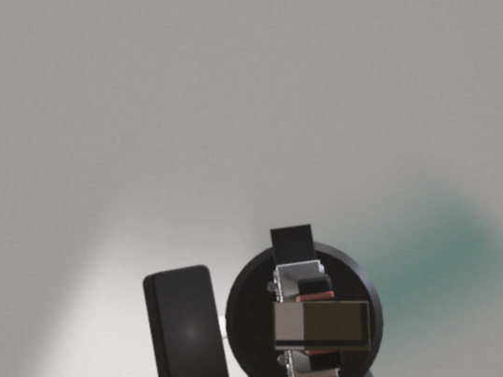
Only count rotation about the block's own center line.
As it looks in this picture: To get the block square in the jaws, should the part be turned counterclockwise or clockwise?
counterclockwise
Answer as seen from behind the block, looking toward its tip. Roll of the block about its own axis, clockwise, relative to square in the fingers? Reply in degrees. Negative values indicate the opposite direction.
-7.1
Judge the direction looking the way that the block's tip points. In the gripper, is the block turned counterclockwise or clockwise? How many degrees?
counterclockwise, 7.1 deg
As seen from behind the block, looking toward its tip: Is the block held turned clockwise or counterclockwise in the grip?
counterclockwise
